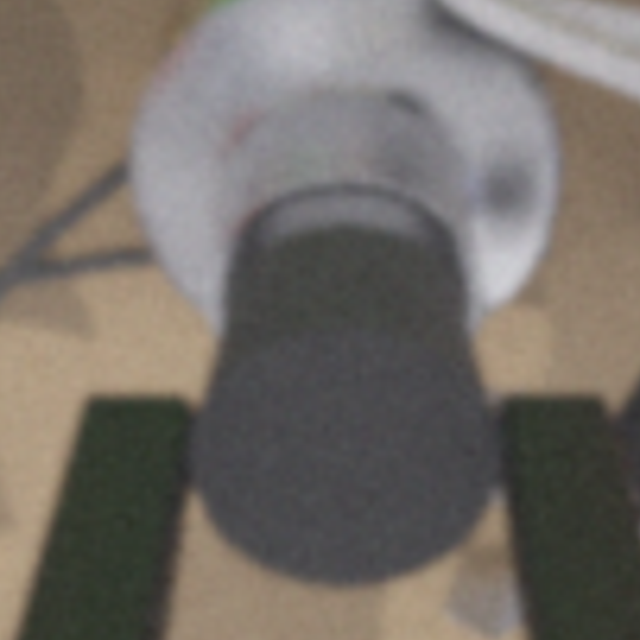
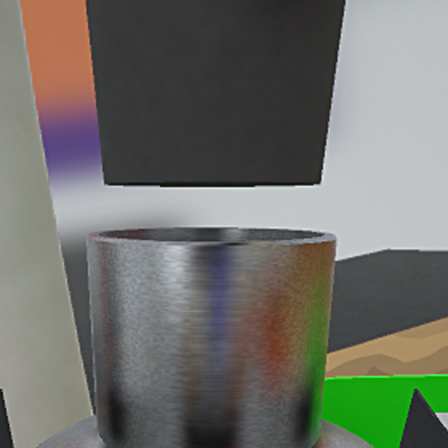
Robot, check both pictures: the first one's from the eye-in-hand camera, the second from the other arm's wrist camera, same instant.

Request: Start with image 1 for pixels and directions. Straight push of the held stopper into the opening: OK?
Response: Yes. It's lined up and straight, so slide it straight in.
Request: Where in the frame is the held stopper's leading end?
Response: (345,332)
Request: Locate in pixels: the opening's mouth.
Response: (345,306)
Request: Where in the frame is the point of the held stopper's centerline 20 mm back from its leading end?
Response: (345,415)
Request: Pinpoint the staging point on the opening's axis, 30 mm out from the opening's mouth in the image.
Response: (345,429)
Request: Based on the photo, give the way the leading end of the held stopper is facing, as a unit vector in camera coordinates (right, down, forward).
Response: [0.00, -0.48, 0.88]
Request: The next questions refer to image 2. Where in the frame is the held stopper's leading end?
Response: (211,184)
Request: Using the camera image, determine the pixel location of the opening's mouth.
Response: (210,233)
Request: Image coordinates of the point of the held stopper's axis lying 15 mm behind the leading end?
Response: (213,71)
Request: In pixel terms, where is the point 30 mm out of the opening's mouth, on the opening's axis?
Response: (214,5)
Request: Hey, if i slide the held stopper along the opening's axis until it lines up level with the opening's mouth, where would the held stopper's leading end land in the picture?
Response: (210,233)
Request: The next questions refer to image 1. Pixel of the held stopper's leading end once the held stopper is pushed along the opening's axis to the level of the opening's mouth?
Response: (345,306)
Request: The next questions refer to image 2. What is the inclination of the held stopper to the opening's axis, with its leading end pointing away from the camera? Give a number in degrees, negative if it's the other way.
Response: 0.0
